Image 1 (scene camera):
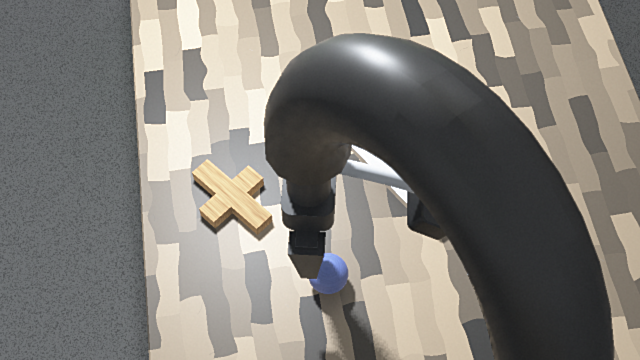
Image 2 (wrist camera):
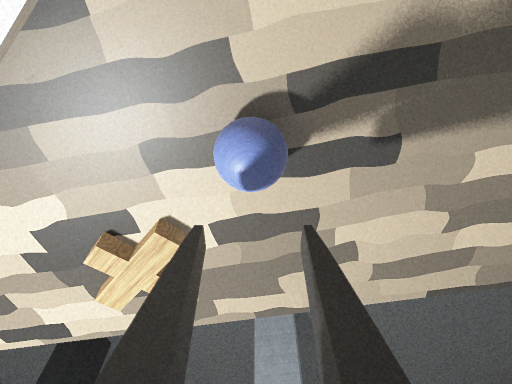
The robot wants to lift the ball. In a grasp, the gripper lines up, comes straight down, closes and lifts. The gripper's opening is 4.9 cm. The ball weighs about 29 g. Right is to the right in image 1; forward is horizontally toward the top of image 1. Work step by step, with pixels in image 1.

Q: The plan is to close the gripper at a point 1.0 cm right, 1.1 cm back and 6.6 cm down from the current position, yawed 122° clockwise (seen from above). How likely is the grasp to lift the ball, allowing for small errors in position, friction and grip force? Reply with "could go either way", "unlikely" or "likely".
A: Open fingertips: [302, 276] and [338, 299]
Their height above the table: 0.9 cm
Way in: clear.
The fingers overlap it by 3.6 cm from their tips.
Width at the pads: 4.3 cm
Once gripped, the pads press on it about 20° from head-on.
Weight: about 29 g
Center of mass: [328, 273], 1.5 cm horizontally from the middle of where it's gripped
The pads can hold that.
Answer: likely
